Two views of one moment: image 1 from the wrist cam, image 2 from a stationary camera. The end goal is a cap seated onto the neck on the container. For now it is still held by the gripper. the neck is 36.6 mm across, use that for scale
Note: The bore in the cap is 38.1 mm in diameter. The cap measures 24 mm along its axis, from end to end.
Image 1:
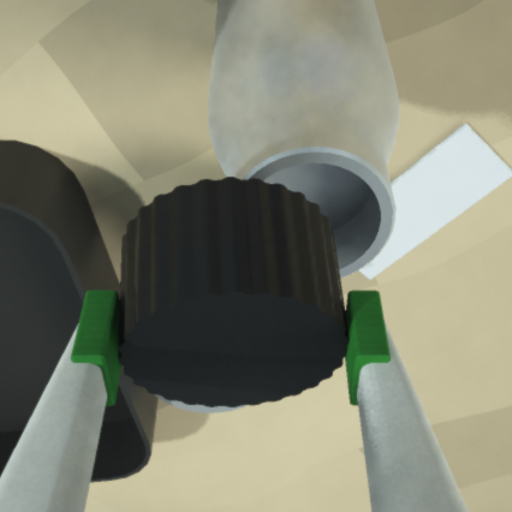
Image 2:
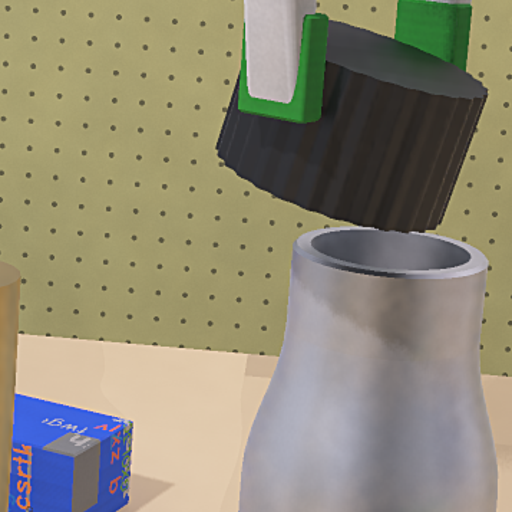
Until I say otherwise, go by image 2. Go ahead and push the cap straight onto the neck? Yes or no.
No. Tilt the cap's rear end 14° left and 4° away from the camera, pivoting on its leading end. Move the cap 0.0122 m right and 0.0129 m away from the camera. Then guide it straight on.
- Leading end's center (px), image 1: (228, 250)
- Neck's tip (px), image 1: (311, 222)
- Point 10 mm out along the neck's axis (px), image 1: (313, 252)
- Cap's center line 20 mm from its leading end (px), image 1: (233, 336)
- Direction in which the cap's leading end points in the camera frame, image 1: [-0.07, -0.86, 0.51]
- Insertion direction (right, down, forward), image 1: [0.00, -0.71, 0.70]
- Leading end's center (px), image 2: (328, 182)
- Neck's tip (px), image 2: (390, 248)
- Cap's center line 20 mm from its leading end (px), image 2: (364, 77)
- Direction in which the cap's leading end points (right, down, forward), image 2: [-0.30, 0.91, 0.28]
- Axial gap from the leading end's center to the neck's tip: 0.0141 m
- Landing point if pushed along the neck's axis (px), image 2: (322, 259)
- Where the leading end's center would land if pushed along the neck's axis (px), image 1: (230, 208)
